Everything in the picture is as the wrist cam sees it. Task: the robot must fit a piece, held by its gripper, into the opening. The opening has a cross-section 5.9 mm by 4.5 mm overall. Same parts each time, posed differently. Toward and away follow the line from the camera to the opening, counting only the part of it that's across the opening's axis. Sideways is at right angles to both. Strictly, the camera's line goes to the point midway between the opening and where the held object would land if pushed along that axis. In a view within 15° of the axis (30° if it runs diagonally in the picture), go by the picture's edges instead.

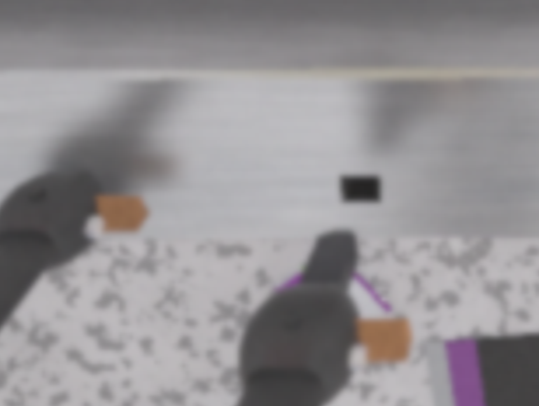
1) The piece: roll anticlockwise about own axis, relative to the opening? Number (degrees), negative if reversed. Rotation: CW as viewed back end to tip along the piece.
0
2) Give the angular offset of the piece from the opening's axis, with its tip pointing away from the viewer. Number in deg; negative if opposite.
0
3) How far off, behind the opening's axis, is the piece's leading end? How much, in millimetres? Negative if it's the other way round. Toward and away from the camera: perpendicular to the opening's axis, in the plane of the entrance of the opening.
0.0

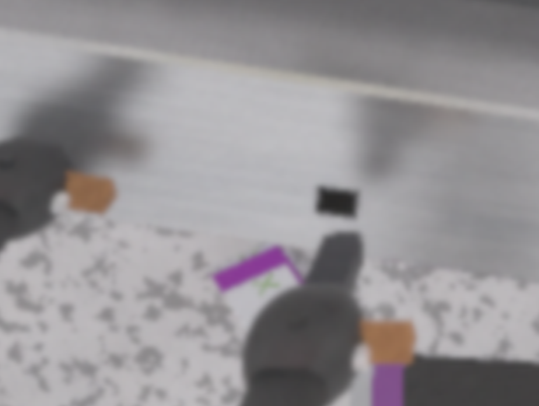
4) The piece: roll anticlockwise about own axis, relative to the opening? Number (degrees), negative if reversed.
10

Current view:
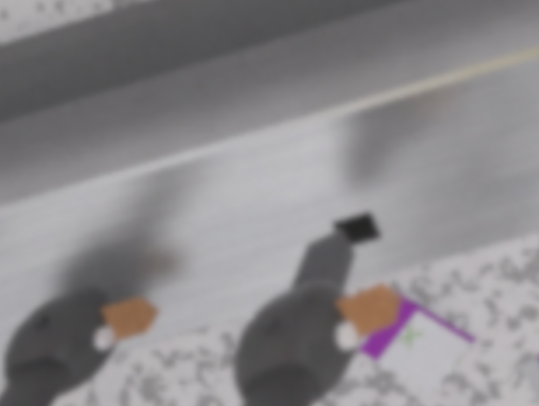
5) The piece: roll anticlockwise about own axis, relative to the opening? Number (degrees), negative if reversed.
7
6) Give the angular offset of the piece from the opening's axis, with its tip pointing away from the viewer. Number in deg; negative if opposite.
0
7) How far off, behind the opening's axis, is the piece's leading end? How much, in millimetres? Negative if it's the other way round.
-2.6

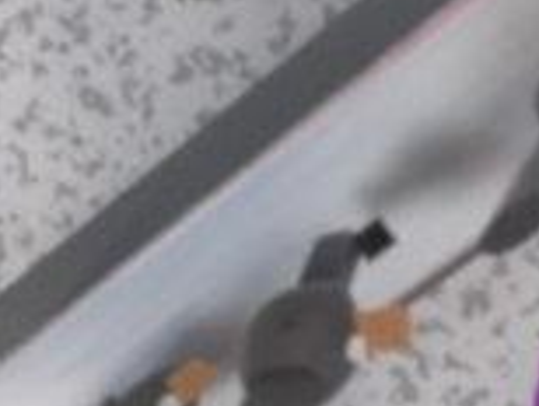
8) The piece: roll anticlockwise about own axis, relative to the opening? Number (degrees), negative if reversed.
-31
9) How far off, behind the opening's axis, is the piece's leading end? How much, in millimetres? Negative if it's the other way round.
-0.5

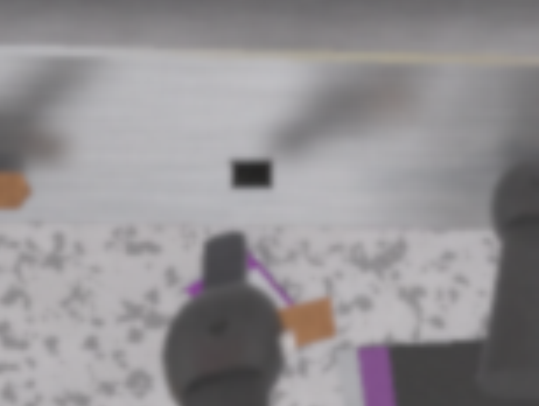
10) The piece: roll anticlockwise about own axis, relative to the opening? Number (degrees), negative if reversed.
6
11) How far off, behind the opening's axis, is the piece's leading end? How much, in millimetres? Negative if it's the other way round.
2.7

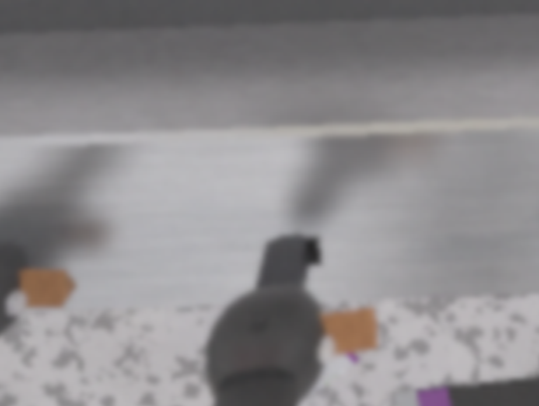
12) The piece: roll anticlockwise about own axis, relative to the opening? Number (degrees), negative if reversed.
2
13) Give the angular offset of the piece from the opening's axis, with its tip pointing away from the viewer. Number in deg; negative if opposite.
4
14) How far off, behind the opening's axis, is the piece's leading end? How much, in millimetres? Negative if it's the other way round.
-2.9

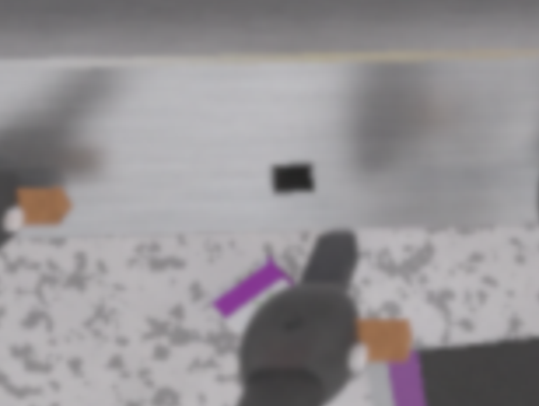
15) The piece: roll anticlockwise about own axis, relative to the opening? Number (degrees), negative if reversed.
0
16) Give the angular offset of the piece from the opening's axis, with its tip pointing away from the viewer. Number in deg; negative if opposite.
-3
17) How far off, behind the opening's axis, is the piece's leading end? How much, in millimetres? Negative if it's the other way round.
0.3

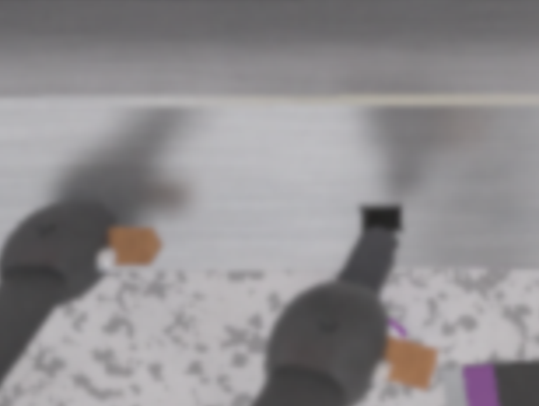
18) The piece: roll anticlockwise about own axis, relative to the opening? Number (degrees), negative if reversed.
-14
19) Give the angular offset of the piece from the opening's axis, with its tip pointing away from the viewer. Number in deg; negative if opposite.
-2
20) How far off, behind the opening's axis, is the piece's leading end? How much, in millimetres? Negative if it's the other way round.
-1.3
